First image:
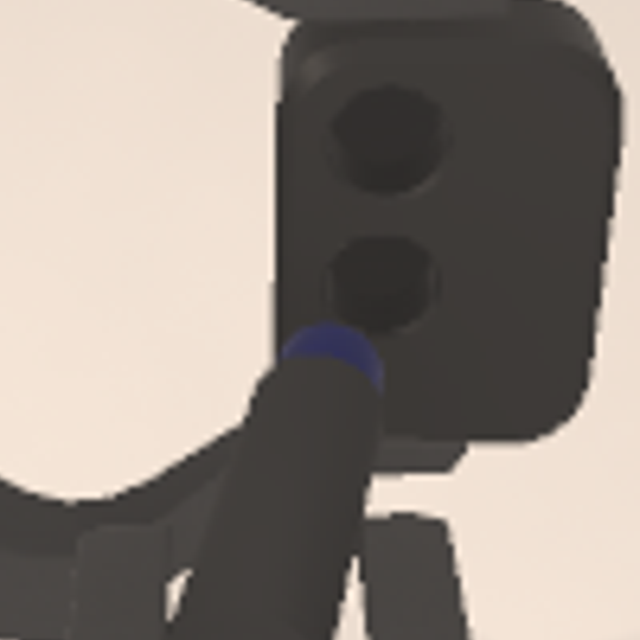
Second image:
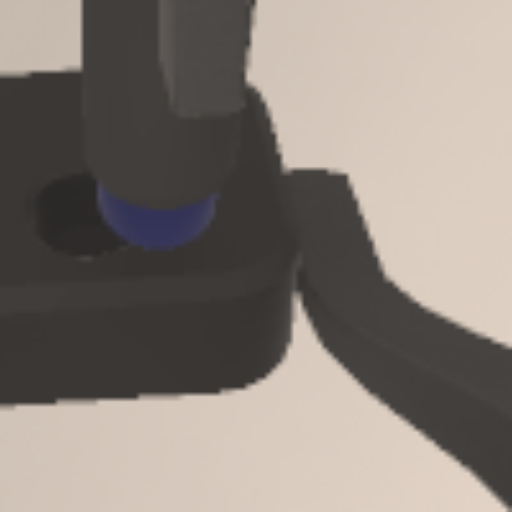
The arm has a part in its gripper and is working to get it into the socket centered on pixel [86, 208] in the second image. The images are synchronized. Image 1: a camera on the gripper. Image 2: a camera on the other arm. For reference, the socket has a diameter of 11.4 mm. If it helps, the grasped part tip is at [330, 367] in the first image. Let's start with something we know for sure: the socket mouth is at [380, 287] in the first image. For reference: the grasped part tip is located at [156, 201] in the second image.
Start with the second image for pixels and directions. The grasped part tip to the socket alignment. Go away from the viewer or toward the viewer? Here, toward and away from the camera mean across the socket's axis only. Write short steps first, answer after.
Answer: The second image: tip at [156, 201], socket at [86, 208]
The first image: tip at [330, 367], socket at [380, 287]
Let g be the gap along the axis, d the offset away from the second image's camera, and s the offset to the right in the second image
s ≈ 6.7 mm
In the second image it looks 0.4 mm out along the axis: 0.69 g + 0.72 d - 0.03 s = 0.4
In the first image it looks -5.7 mm across the axis (right is positive): 0.98 d - 0.19 s = -5.7
Solving: g = 5.6 mm, d = -4.5 mm
=> away
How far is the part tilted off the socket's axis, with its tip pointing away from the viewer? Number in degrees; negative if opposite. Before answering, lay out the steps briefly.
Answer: Tip at [156, 201]
10 mm back along its center line: [160, 136]
If it were straight, that would be at [156, 122]
The difference has a component of 12.8 px toward the viewer
At about 7.8 px/mm, that's 12.8 / 7.8 = 1.6 mm
Its tail end leans asin(1.6 / 10) = 9° that way, so its tip points away from the viewer
=> 9
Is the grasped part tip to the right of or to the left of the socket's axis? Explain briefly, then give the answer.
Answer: Tip at [156, 201], socket at [86, 208]
Gap along the axis ≈ 5.5 mm
Pushed straight in, it lands at [156, 241]
Its miss has a component of 69.2 px to the right
Scale that way ≈ 10.35 px/mm
Offset = 69.2 / 10.35 = 6.7 mm
=> right
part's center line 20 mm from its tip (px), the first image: [297, 479]
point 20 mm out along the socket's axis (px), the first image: [388, 390]
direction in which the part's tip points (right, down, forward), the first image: [0.22, -0.53, 0.82]
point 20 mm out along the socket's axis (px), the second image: [78, 52]
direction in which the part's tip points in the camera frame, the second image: [0.06, 0.66, 0.75]
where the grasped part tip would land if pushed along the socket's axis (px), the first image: [330, 340]
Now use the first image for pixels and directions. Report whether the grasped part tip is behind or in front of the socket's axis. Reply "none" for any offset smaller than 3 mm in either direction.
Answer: behind
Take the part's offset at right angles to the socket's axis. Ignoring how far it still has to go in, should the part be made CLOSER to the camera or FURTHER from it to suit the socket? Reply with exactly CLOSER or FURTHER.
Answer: CLOSER
